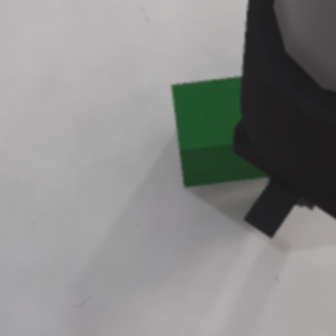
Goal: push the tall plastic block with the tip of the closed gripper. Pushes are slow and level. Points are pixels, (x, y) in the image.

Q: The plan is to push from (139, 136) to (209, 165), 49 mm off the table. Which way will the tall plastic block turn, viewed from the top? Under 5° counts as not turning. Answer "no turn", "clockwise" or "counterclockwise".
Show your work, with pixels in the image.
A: In the image, it goes mostly right.
The center of mass is at (229, 133). Projected to the push's height, it's at (229, 122).
The push's line passes below the center of mass.
Pushing right, below the center of mass, turns it counterclockwise.
Answer: counterclockwise
